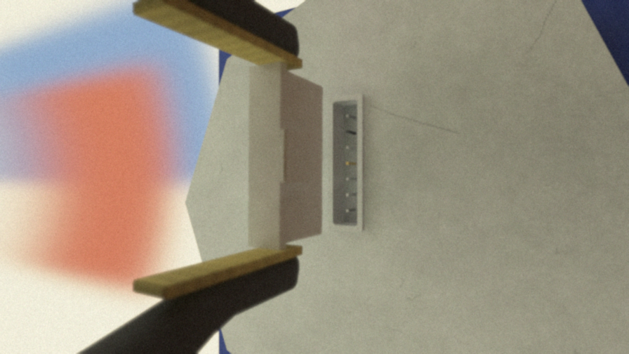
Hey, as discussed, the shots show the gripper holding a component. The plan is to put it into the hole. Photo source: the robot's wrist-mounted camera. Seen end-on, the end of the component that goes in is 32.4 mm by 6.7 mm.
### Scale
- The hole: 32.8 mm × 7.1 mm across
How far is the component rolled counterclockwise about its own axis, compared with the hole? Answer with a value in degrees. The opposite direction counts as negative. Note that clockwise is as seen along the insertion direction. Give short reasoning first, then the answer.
Across its leading end, its midline runs from [309, 233] to [310, 87]
Matched to the hole, that would run from [309, 233] to [310, 87]
So it's rolled about 0°
=> 0
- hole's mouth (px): [344, 163]
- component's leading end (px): [309, 160]
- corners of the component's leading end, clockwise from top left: [297, 89], [323, 85], [322, 234], [296, 232]
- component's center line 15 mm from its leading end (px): [268, 156]
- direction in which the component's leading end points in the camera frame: [0.49, 0.01, 0.87]
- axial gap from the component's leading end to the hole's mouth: 17.7 mm
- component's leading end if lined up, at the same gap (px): [310, 160]
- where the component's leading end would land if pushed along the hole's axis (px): [344, 163]
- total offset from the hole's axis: 0.1 mm
